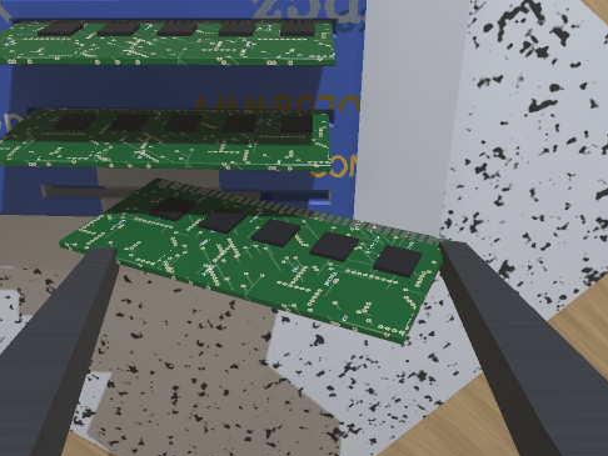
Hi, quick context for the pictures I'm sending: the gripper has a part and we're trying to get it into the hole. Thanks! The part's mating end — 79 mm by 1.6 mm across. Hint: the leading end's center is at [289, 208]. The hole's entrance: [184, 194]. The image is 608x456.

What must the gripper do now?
Tilt the part's rear end 22 degrees right and 6 degrees to the near side, pivoting on its leading end. Shift the part 27.7 mm left and 13.3 mm to the far side. Then guide it straight in.
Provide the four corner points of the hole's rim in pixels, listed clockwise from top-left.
[43, 186], [328, 191], [328, 202], [45, 196]
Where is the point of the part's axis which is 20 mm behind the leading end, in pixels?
[252, 245]
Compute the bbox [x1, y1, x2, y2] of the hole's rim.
[43, 186, 328, 202]
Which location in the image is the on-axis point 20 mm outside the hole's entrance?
[169, 228]
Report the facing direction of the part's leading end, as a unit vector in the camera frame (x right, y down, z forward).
[0.45, -0.43, 0.78]
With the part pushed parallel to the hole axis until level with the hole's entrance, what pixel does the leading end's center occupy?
[291, 177]
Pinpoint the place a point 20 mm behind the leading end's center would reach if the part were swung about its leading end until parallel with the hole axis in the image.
[286, 249]
